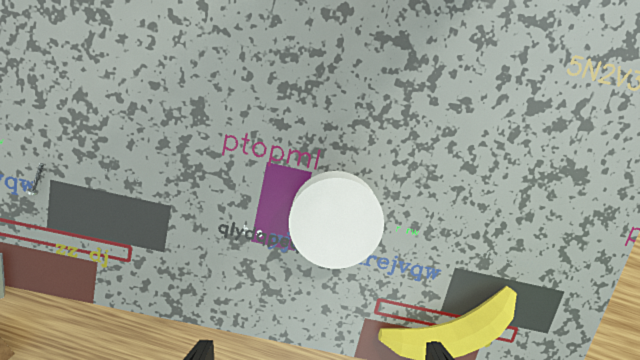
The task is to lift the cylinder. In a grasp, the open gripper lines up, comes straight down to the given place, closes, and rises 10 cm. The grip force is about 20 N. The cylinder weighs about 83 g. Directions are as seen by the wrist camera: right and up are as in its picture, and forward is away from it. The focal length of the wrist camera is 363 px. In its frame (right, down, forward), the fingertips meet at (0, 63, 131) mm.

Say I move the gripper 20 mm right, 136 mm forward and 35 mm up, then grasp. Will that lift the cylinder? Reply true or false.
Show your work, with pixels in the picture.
Open fingertips: (295, 217) and (398, 218)
Their height above the table: 15 mm
Way in: a finger hits the cylinder at (293, 229).
Answer: false
